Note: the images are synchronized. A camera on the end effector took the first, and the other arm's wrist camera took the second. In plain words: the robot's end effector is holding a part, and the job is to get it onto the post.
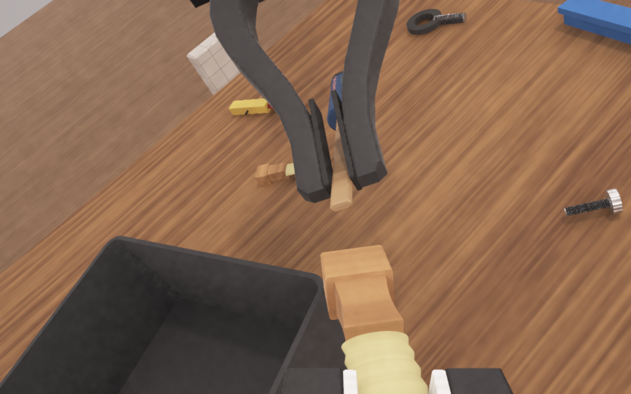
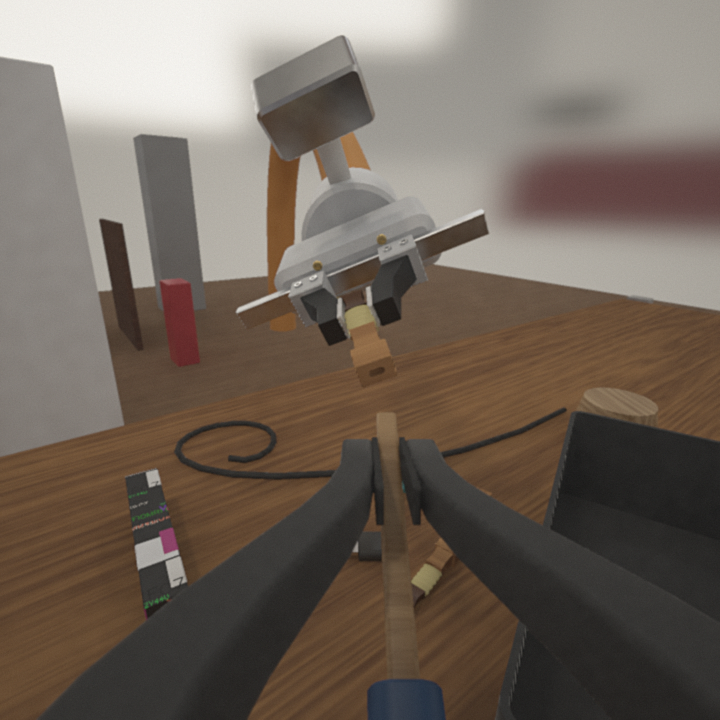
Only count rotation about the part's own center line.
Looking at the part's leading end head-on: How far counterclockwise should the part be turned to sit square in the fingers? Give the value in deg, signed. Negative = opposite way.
5.3
